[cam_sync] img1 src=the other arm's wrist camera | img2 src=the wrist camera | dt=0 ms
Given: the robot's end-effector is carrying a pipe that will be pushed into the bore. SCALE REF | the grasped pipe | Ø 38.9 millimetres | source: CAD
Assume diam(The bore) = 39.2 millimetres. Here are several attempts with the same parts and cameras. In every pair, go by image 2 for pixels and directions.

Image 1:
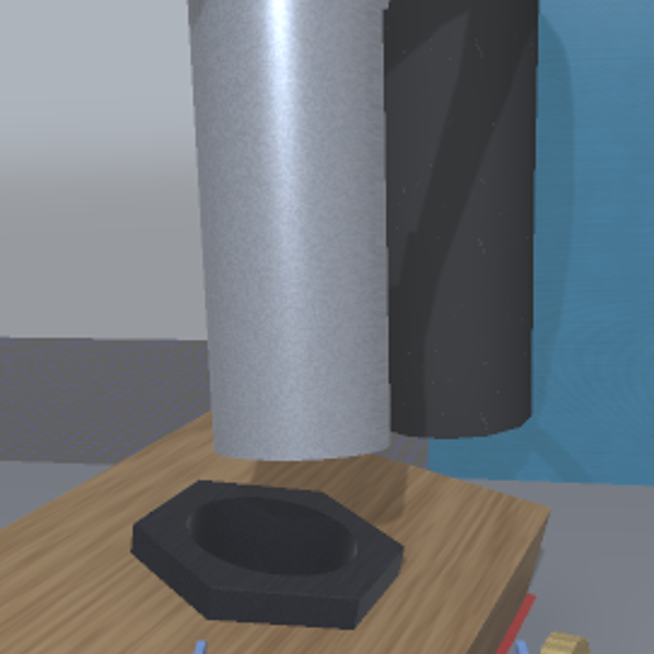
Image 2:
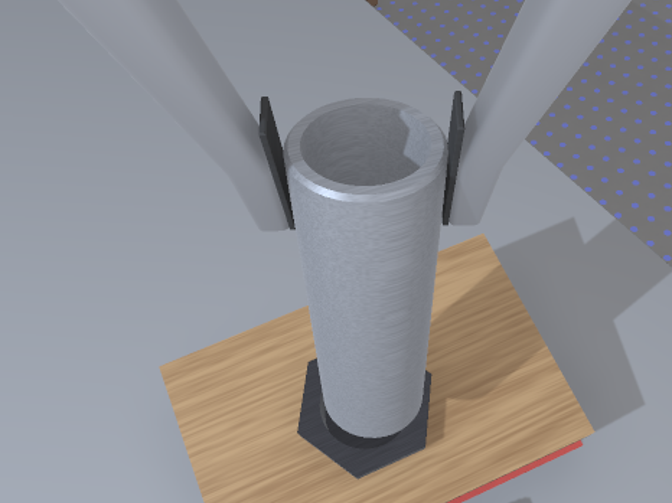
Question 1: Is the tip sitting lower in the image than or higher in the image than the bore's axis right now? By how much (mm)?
Lower, 0.6 mm
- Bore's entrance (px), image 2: [365, 402]
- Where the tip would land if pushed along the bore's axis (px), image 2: [374, 404]
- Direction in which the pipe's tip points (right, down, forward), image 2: [0.00, 0.58, 0.81]

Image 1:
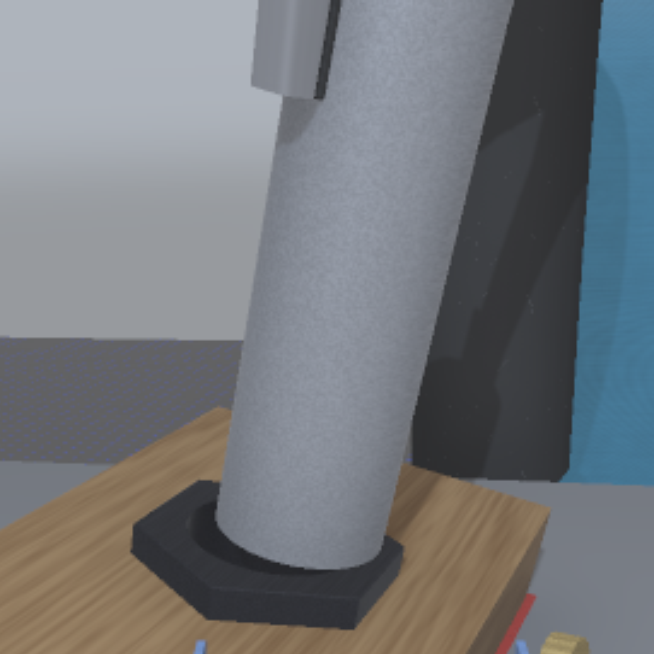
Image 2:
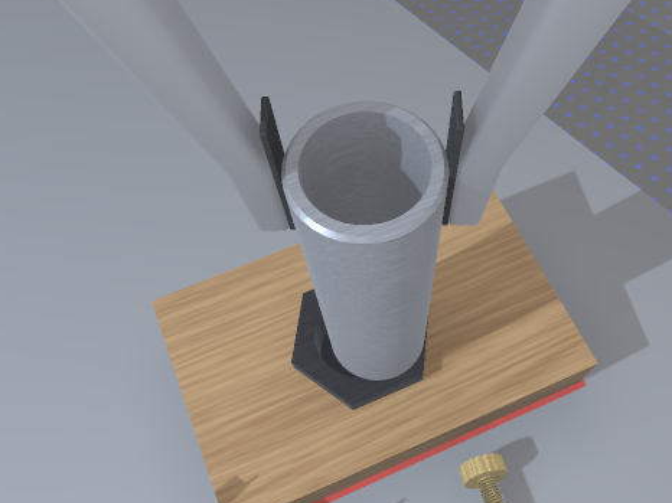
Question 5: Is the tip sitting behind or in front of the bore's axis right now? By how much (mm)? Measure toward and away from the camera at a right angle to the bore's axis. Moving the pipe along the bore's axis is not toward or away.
In front, 2.3 mm
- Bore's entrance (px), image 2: [361, 332]
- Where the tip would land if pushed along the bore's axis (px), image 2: [377, 335]
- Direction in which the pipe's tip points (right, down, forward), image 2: [0.01, 0.33, 0.94]

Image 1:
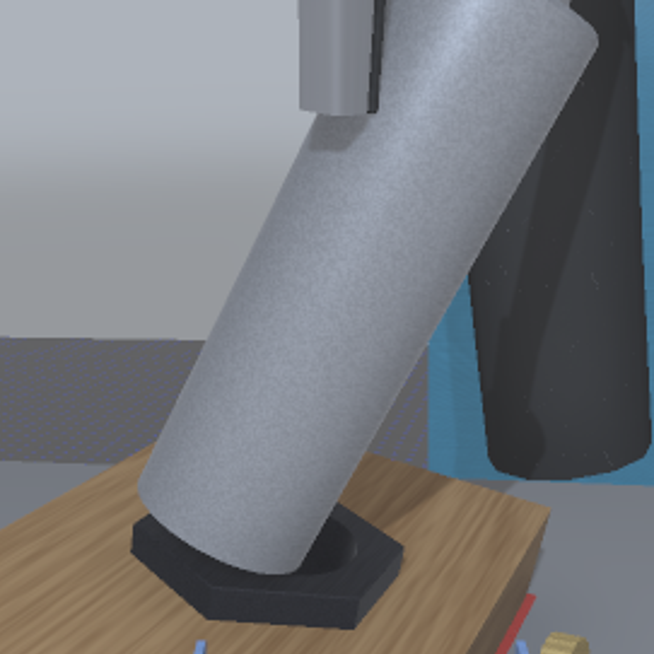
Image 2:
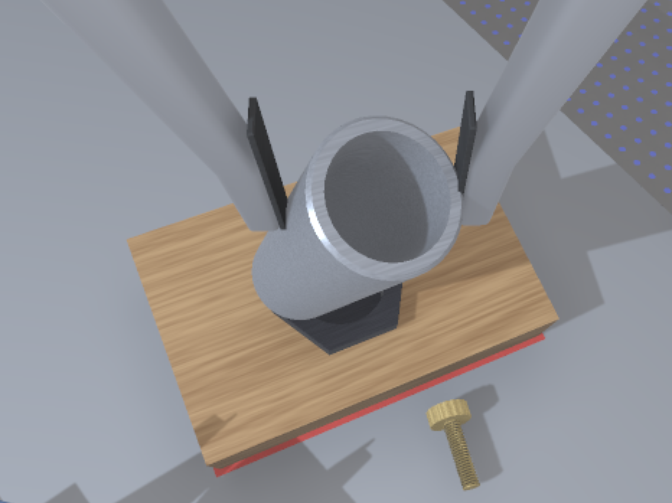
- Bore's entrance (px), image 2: [339, 280]
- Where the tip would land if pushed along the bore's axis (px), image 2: [300, 279]
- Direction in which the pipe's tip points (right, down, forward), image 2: [-0.32, 0.05, 0.95]
